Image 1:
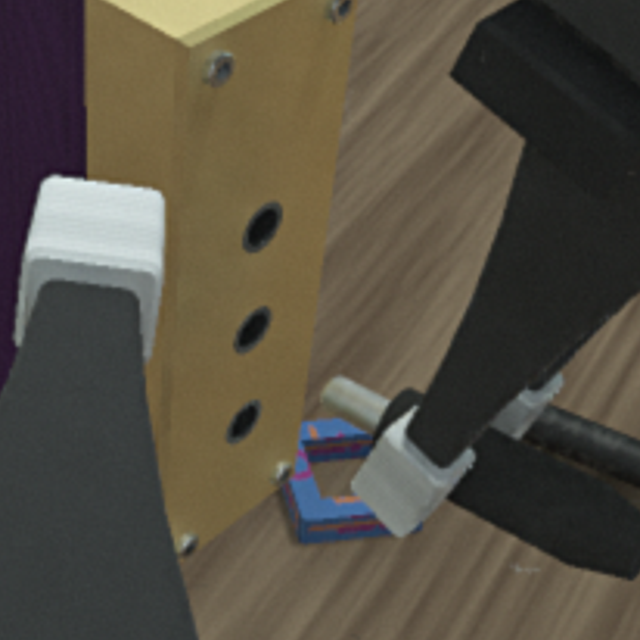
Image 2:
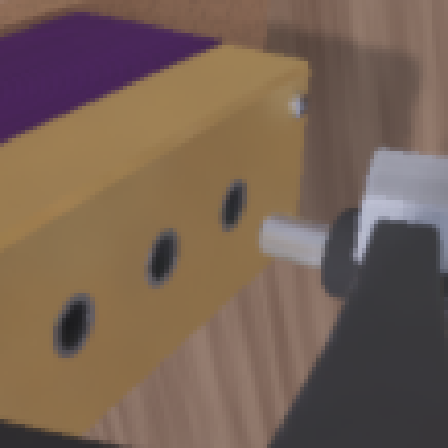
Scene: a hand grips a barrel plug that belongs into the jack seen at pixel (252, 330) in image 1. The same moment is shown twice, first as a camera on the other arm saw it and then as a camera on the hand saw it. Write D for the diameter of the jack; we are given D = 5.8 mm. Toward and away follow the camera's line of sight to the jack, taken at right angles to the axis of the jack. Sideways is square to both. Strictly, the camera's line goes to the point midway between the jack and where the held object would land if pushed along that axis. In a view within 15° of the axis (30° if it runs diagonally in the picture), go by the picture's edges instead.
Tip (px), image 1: [329, 391]
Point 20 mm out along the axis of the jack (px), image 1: [363, 407]
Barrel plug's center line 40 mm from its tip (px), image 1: [594, 528]
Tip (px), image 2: [266, 231]
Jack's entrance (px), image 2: [162, 258]
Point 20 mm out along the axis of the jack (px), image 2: [305, 303]
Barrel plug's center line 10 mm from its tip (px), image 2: [336, 250]
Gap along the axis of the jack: 1.13 cm
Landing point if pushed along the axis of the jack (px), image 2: [190, 209]
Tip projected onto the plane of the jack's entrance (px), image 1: [269, 349]

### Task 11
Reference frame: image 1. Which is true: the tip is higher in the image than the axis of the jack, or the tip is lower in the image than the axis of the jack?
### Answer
Lower

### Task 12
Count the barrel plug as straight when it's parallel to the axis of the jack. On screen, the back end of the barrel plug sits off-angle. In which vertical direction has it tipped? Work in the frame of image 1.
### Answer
Up

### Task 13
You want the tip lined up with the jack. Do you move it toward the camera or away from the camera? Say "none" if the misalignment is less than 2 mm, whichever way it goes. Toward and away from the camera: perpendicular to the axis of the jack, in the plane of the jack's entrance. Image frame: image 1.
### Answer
Toward

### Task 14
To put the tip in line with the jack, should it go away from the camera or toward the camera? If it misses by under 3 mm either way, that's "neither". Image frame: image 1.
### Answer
Toward
